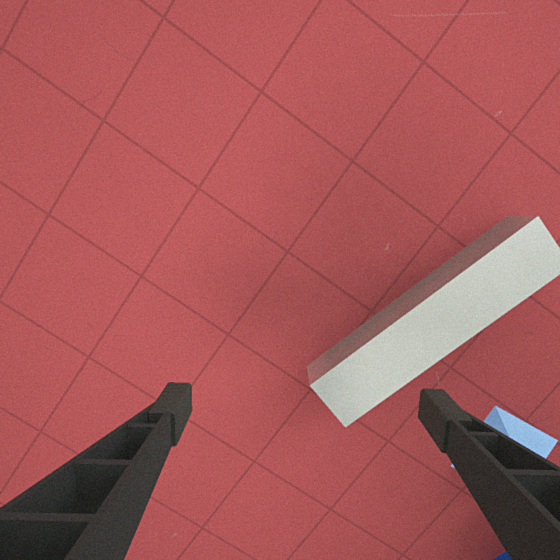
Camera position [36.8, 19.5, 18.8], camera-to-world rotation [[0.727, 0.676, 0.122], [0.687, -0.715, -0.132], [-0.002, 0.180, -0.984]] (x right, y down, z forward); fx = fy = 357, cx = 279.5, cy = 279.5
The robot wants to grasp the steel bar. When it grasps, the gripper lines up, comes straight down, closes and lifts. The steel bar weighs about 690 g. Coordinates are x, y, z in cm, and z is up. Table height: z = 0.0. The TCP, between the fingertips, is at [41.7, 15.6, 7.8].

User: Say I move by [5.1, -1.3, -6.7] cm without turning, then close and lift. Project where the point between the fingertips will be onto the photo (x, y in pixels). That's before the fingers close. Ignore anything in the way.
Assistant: [347, 412]

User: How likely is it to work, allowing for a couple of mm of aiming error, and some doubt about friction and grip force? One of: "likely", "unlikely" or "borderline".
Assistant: unlikely

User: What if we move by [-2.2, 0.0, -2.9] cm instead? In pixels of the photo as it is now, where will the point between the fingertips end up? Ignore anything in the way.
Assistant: [261, 329]

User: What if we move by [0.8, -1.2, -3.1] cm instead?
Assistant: [293, 394]
